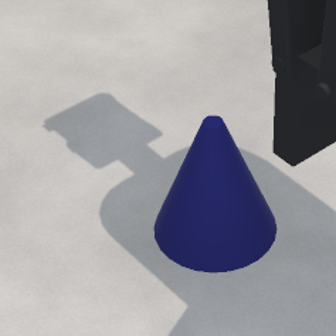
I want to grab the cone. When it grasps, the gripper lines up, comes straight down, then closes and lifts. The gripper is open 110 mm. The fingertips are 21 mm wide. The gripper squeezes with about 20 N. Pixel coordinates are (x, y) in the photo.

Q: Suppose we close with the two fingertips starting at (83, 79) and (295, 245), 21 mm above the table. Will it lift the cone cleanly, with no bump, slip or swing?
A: Yes.
